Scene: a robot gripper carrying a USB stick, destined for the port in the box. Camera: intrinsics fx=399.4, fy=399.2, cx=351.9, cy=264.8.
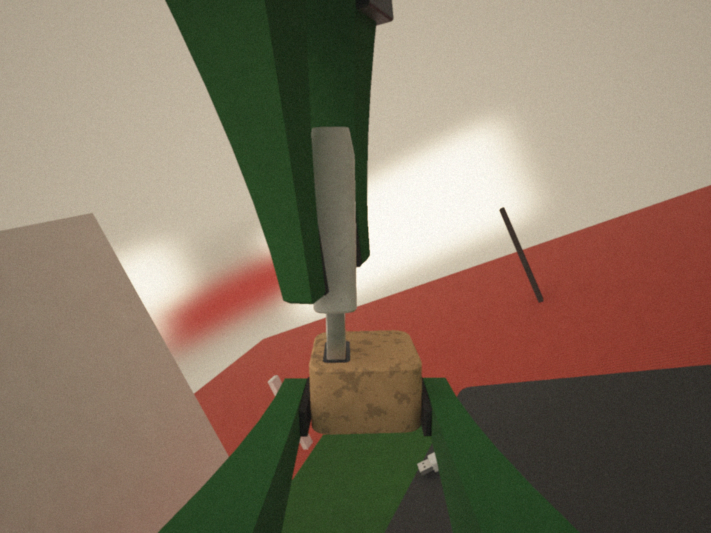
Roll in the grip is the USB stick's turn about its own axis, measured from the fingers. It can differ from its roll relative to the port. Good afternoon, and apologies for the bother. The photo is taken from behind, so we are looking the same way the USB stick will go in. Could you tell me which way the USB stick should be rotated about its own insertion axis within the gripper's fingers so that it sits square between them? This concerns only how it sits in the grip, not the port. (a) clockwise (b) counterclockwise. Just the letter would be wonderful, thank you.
a
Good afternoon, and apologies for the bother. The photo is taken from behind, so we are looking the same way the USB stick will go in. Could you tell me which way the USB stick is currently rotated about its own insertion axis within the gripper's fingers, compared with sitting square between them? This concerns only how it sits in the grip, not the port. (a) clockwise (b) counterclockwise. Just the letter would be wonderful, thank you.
b
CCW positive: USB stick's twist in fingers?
+25°
